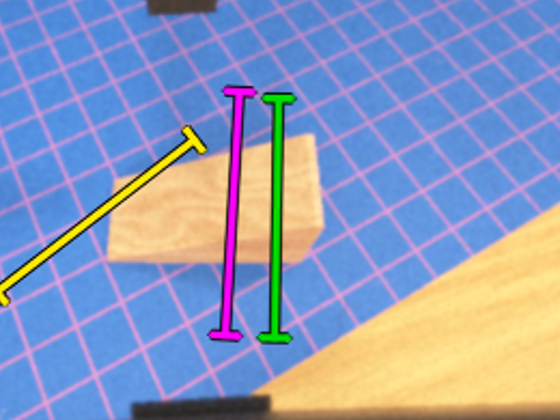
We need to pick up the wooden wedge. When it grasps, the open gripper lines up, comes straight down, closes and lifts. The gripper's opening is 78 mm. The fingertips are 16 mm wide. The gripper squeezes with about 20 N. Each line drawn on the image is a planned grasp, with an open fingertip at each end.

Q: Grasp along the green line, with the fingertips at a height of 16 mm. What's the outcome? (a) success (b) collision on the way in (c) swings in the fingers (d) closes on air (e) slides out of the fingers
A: a
